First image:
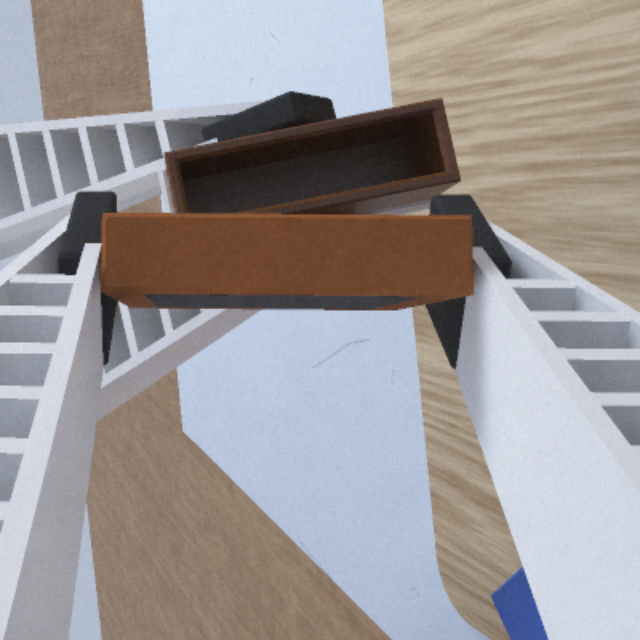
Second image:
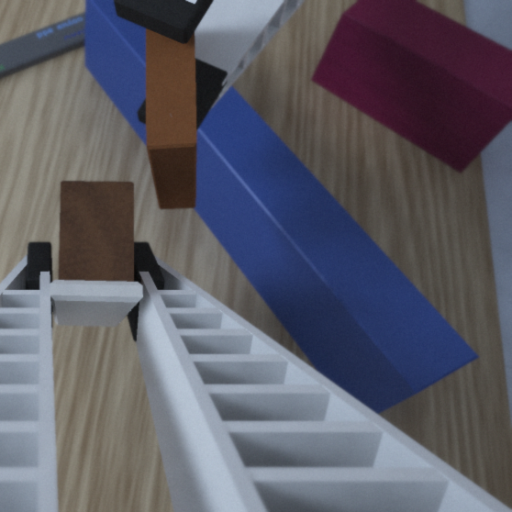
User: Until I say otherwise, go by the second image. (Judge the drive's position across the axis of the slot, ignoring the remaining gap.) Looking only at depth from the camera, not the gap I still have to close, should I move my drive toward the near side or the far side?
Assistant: Toward the far side.

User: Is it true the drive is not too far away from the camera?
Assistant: Yes

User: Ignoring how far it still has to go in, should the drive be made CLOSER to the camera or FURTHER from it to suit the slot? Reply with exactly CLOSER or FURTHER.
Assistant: FURTHER

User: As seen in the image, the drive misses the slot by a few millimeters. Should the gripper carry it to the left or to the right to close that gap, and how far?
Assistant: To the left, 18.4 mm

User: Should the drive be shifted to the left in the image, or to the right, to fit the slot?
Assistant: It should be shifted to the left.
